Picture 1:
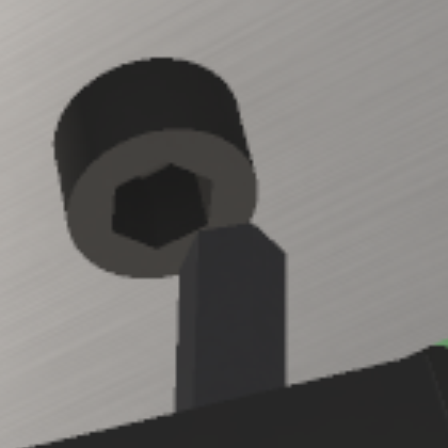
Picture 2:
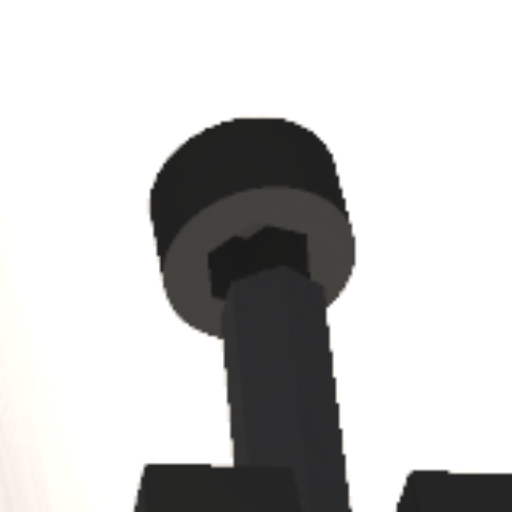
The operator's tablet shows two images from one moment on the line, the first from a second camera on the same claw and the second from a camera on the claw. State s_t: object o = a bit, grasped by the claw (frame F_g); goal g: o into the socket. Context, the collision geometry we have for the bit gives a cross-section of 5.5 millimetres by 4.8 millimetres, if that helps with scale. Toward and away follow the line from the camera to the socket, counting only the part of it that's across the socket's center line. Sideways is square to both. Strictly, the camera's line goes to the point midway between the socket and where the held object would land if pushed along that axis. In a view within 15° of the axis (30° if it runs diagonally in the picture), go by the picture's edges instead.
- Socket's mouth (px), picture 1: (161, 206)
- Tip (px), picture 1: (232, 256)
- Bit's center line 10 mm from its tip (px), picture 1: (230, 384)
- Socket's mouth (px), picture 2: (258, 266)
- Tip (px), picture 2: (271, 297)
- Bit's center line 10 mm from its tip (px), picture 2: (286, 444)
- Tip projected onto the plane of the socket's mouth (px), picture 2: (253, 221)
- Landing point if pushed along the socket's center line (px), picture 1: (213, 179)

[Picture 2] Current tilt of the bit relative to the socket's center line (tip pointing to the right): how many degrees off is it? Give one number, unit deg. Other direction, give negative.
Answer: 5

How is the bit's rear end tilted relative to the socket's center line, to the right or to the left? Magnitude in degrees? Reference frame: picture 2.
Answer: Left, 5 degrees

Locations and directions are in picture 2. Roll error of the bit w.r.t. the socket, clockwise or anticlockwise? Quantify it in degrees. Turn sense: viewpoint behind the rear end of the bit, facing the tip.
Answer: Clockwise, 16 degrees

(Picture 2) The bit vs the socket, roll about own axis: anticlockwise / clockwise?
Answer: Clockwise

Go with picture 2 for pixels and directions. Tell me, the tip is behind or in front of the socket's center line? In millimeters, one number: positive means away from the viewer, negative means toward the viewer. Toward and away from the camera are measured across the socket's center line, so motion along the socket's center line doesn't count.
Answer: -3

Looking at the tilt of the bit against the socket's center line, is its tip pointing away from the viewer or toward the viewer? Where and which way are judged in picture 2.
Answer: Toward

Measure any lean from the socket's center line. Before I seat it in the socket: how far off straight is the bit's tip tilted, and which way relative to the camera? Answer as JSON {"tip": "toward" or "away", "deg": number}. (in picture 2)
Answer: {"tip": "toward", "deg": 8}

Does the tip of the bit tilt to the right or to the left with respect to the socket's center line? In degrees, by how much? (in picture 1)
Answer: Right, 9 degrees

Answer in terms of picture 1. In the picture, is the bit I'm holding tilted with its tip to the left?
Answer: No
